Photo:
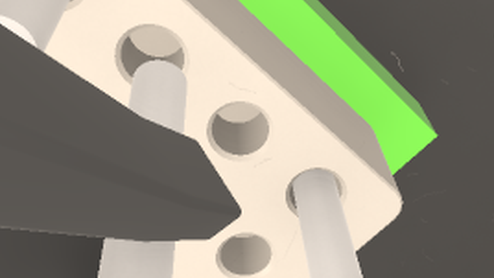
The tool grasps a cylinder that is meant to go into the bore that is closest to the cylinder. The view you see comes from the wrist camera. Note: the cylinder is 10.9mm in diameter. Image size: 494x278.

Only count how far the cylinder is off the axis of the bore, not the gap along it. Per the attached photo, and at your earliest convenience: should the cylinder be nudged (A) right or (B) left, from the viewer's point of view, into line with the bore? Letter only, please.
B
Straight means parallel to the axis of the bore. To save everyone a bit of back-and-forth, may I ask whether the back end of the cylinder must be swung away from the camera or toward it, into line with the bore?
Toward
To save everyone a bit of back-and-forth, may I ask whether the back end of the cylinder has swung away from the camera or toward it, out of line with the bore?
Away
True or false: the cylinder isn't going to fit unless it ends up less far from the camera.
True
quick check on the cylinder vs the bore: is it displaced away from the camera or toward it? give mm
away from the camera, 1.5 mm
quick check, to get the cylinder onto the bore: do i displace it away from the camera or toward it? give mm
toward the camera, 1.5 mm
